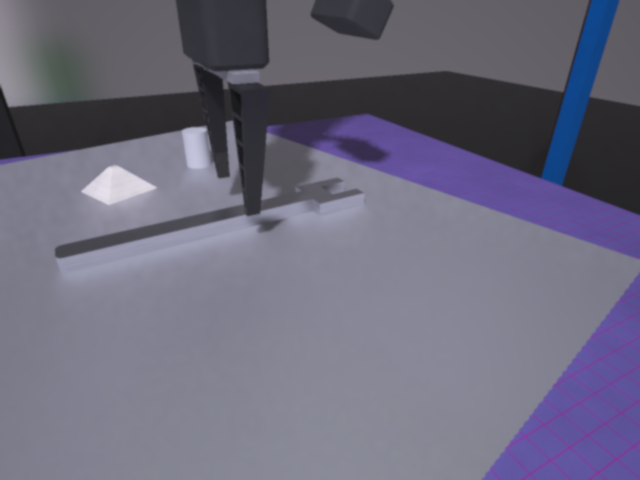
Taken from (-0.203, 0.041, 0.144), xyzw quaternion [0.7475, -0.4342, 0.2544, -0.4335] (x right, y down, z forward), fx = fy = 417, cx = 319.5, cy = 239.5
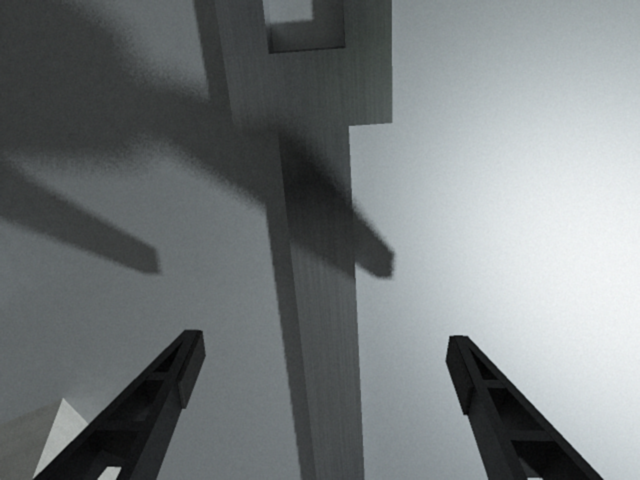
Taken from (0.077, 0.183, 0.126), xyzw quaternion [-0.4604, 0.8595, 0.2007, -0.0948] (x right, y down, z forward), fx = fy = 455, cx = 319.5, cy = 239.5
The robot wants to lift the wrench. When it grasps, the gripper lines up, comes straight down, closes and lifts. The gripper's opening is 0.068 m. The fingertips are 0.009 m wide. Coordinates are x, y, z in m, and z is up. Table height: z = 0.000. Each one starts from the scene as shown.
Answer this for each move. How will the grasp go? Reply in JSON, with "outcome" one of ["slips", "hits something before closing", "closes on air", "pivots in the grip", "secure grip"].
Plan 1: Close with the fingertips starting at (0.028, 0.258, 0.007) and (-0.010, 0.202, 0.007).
{"outcome": "secure grip"}
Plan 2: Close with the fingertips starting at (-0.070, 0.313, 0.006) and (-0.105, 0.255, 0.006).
{"outcome": "pivots in the grip"}
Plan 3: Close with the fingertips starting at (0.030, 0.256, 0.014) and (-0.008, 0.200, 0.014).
{"outcome": "closes on air"}
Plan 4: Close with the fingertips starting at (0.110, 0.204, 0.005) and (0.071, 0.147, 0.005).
{"outcome": "pivots in the grip"}
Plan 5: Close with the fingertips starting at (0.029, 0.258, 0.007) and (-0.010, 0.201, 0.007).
{"outcome": "secure grip"}
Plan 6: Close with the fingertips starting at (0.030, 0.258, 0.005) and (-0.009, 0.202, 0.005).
{"outcome": "secure grip"}
